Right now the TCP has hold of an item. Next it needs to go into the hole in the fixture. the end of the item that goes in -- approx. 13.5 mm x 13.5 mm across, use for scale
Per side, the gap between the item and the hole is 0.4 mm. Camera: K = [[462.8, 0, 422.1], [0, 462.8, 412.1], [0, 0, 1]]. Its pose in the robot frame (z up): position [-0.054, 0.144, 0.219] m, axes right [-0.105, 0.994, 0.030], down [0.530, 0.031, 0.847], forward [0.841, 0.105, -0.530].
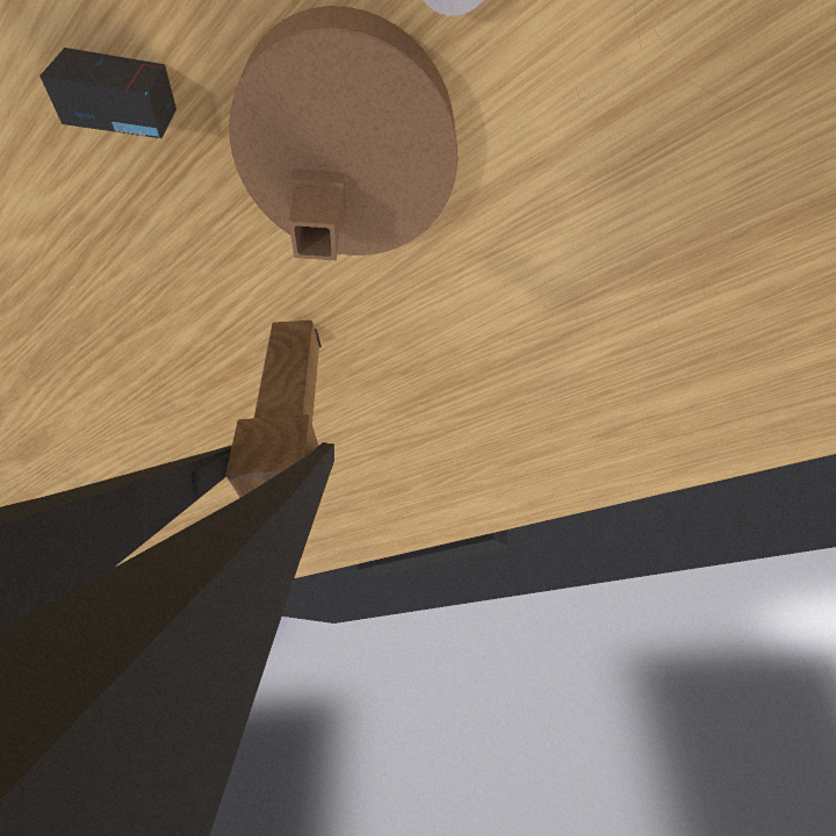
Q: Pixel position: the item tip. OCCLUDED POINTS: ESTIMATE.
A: (296, 335)

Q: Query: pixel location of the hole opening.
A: (313, 241)

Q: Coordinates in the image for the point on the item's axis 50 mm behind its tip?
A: (279, 456)

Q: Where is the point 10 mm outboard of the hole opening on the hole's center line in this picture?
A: (311, 257)

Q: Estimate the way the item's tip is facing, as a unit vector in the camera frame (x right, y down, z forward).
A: [-0.08, -0.77, 0.63]

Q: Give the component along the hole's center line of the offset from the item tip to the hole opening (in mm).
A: 56.4 mm

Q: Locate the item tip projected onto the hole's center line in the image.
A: (298, 345)

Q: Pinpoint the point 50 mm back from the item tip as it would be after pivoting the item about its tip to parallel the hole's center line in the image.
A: (276, 468)

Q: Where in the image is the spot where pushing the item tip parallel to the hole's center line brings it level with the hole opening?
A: (312, 230)

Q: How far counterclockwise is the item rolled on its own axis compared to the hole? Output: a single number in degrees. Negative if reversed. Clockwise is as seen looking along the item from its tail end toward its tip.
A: 6

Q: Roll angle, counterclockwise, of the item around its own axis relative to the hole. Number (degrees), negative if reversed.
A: 6

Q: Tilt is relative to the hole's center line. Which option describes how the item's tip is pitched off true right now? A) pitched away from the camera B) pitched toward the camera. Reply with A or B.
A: A

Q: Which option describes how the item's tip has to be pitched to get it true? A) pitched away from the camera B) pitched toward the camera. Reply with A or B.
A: B

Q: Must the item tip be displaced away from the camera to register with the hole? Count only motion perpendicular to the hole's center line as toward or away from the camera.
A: yes

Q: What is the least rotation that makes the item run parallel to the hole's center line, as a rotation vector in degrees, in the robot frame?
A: [2, 8, 0]

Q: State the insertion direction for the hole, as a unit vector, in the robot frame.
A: [0.00, 0.00, -1.00]

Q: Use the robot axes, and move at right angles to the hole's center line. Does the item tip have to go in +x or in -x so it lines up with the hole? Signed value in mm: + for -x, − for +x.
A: -5.4
